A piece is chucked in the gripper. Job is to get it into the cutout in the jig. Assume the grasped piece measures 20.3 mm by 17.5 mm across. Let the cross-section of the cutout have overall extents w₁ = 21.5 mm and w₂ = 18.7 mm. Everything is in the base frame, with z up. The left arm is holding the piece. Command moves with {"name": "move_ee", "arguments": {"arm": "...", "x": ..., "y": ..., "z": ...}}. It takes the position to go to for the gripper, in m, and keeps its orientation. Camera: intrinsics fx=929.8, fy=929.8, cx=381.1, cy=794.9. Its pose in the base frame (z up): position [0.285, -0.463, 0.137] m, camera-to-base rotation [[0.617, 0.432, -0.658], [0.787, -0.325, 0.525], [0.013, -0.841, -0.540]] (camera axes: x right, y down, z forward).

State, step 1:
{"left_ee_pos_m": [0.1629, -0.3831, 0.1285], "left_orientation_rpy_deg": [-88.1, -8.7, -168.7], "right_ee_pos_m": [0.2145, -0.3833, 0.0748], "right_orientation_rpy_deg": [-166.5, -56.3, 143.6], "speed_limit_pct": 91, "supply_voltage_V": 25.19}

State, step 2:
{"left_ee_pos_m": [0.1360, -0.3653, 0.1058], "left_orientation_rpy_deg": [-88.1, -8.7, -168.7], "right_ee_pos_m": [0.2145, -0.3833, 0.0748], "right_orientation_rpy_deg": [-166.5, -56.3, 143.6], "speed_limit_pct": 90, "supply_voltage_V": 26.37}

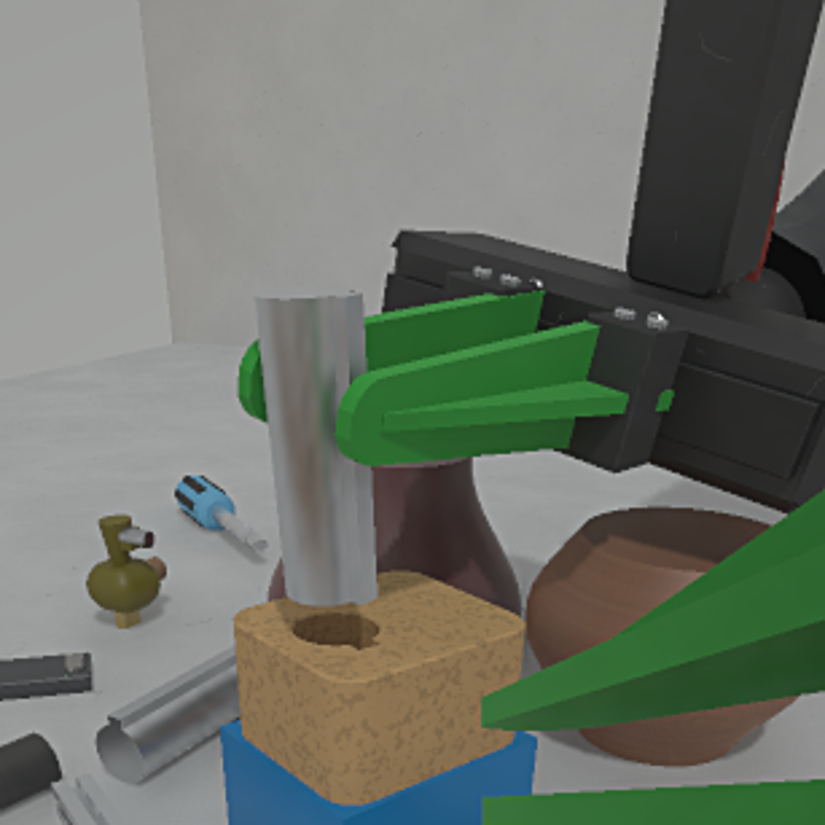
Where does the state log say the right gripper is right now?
[0.2145, -0.3833, 0.0748]
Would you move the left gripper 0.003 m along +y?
{"name": "move_ee", "arguments": {"arm": "left", "x": 0.1360, "y": -0.3623, "z": 0.1058}}
